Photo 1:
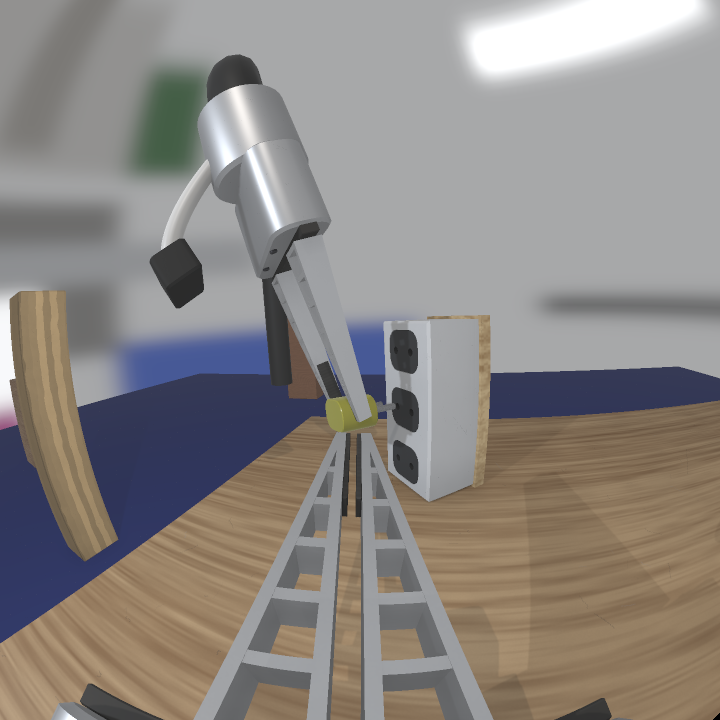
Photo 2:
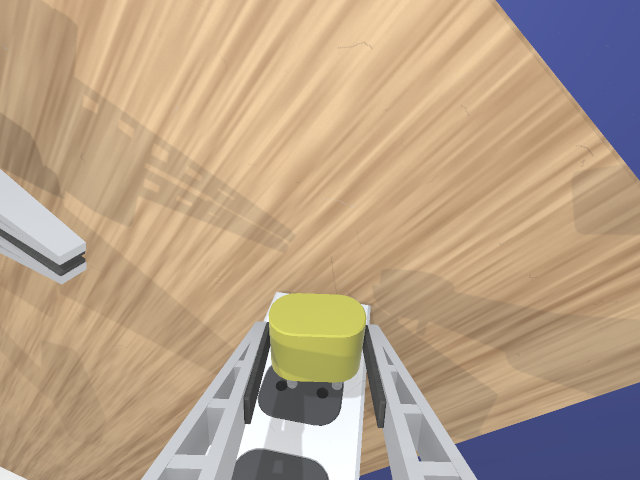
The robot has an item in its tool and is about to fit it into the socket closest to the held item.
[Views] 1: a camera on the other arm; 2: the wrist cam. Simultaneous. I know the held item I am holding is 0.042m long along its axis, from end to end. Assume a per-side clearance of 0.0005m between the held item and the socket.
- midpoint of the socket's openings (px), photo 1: (404, 409)
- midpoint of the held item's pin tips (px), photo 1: (388, 405)
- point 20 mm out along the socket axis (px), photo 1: (379, 414)
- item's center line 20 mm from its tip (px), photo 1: (363, 410)
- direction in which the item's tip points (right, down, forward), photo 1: [0.91, -0.11, 0.39]
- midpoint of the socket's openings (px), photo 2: (301, 389)
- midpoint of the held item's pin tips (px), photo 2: (314, 385)
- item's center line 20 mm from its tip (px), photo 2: (315, 353)
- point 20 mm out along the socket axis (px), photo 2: (302, 360)
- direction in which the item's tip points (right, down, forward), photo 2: [-0.04, 0.85, 0.52]
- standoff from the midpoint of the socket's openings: 9.8 mm
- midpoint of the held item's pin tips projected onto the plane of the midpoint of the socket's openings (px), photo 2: (314, 398)
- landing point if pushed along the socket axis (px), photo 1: (399, 402)
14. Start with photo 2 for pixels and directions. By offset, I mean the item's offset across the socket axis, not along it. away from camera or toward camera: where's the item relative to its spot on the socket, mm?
toward camera, 4.6 mm
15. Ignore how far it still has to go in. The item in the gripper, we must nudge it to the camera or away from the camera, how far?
Away from the camera, 4.6 mm.
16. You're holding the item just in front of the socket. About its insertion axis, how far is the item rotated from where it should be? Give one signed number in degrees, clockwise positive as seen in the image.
-9°
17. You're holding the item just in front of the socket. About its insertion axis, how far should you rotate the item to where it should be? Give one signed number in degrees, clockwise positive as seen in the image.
+9°
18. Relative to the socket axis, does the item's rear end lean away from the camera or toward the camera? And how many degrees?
away, 1 deg
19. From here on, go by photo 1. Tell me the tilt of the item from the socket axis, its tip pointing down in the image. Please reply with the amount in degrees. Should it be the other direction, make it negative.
-1
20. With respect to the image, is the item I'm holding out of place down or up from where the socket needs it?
up
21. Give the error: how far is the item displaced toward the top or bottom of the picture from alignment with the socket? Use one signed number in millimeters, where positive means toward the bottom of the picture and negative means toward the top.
-5.4 mm
